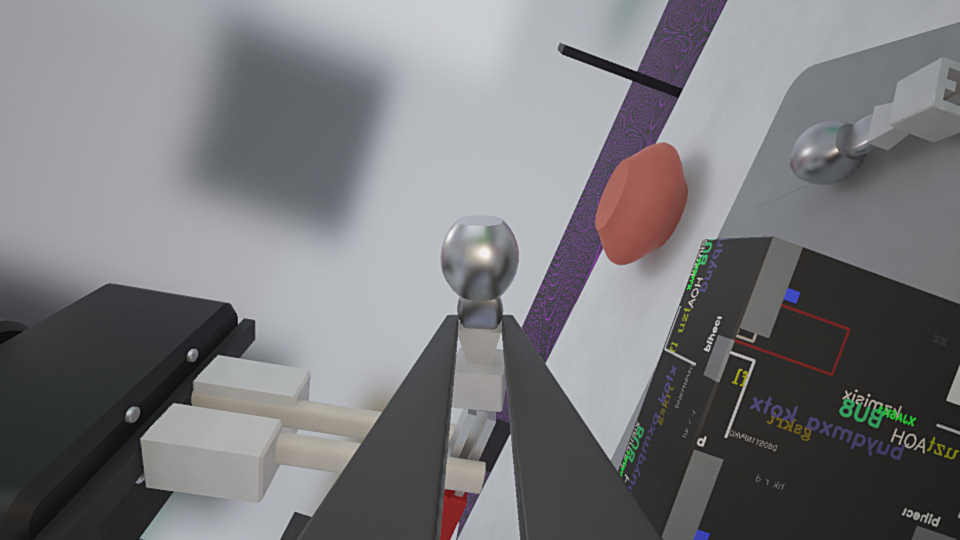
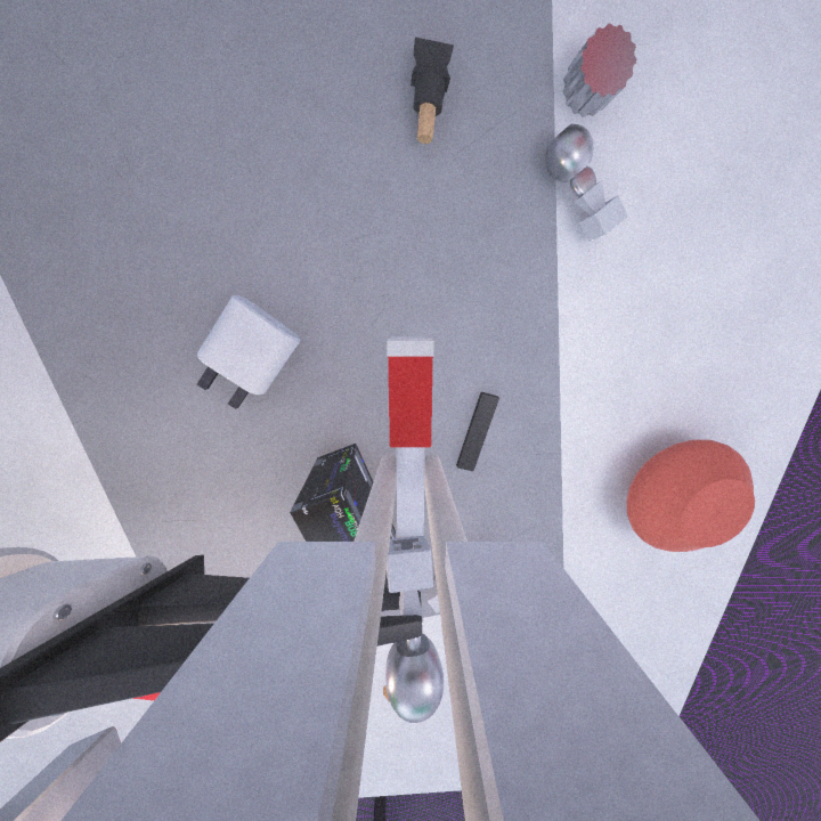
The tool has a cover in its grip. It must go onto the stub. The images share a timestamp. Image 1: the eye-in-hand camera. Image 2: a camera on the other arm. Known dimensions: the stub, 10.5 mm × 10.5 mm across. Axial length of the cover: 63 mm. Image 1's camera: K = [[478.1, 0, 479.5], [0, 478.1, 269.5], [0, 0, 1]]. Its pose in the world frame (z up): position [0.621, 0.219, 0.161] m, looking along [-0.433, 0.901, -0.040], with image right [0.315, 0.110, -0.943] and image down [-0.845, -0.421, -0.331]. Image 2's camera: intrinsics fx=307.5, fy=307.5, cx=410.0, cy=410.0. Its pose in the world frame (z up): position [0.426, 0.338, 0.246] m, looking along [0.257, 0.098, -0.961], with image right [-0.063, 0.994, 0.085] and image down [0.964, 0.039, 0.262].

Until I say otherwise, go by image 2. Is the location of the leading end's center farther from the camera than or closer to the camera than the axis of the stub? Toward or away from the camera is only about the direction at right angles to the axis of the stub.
Closer

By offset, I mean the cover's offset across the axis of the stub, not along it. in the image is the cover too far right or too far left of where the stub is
too far left

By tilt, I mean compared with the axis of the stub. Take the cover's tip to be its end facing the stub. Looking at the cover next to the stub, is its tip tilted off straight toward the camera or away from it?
Its tip is tilted off away from the camera.

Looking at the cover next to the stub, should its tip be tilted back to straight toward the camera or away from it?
Its tip should be tilted back toward the camera.

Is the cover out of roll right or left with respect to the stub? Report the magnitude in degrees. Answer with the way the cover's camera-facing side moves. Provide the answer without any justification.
Right, 8 deg

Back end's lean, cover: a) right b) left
a

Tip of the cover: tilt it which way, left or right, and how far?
3° to the right

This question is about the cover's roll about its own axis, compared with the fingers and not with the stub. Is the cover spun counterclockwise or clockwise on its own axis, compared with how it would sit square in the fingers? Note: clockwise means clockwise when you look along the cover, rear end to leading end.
Clockwise
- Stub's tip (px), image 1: x=482, y=407
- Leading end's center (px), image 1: x=480, y=395
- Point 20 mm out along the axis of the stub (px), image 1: x=501, y=363
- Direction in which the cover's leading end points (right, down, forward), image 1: [0.00, 0.94, 0.34]
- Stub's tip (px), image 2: x=410, y=527
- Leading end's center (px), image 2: x=407, y=544
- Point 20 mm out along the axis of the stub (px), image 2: x=410, y=567
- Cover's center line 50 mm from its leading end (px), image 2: x=414, y=672
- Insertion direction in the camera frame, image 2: [0.00, -0.96, -0.27]
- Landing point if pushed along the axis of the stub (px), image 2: x=406, y=531
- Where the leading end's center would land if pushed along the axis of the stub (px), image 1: x=474, y=408

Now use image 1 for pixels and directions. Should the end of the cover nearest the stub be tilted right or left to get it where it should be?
left

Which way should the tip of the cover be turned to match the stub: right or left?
Left
